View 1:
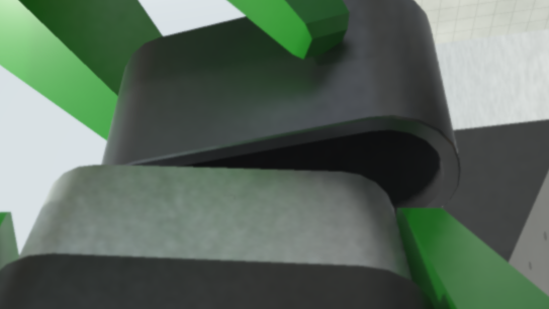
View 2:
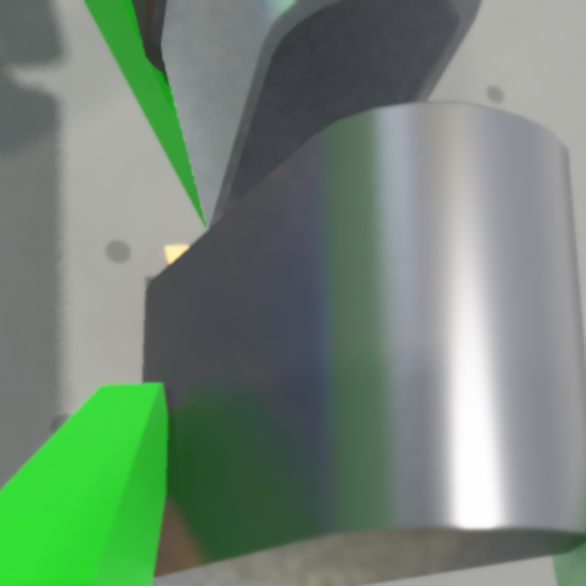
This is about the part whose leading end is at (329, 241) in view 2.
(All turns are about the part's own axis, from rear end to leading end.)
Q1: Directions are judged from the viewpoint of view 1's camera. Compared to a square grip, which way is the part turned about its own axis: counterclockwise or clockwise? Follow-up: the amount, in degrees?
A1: Counterclockwise, 31.7°
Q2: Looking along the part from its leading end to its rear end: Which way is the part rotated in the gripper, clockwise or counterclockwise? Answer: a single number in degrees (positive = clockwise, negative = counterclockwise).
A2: -31.7
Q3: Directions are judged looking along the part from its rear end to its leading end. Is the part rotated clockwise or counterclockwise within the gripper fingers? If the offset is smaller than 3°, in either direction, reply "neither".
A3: Clockwise
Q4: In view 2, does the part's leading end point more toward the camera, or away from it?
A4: Away
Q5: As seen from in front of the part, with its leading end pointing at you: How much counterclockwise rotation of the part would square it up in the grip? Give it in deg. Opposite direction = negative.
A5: -31.7
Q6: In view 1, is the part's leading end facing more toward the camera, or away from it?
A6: Toward
